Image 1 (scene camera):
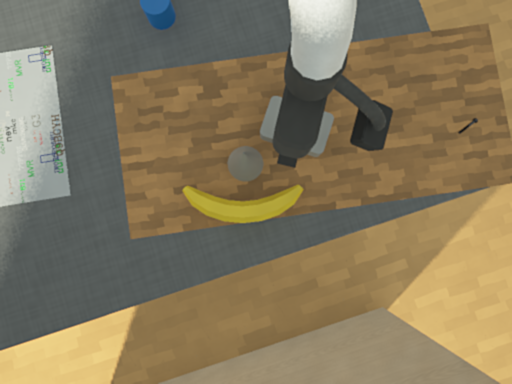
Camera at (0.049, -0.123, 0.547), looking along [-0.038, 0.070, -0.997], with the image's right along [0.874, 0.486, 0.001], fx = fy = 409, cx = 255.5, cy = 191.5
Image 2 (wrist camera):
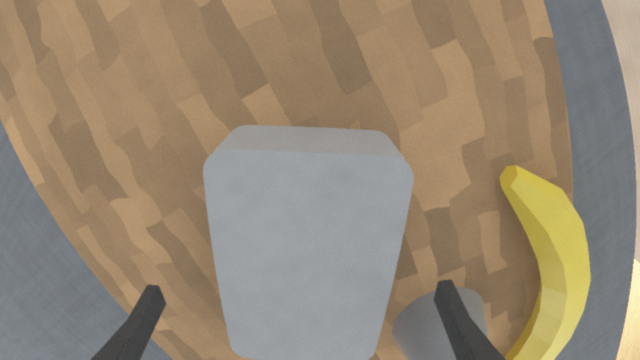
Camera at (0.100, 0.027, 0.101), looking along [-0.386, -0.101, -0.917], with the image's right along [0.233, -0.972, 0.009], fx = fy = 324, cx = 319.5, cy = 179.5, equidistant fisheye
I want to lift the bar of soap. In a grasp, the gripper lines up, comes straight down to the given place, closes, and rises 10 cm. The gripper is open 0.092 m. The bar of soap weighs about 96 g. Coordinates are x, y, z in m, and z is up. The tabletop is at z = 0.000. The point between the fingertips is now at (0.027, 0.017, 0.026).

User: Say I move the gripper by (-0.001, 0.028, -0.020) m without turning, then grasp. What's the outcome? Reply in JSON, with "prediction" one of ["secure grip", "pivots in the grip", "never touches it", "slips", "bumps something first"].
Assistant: {"prediction": "bumps something first"}

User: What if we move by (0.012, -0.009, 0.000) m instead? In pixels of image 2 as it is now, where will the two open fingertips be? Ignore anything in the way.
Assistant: (187, 277) and (472, 266)

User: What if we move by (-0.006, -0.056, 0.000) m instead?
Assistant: (316, 338) and (538, 309)
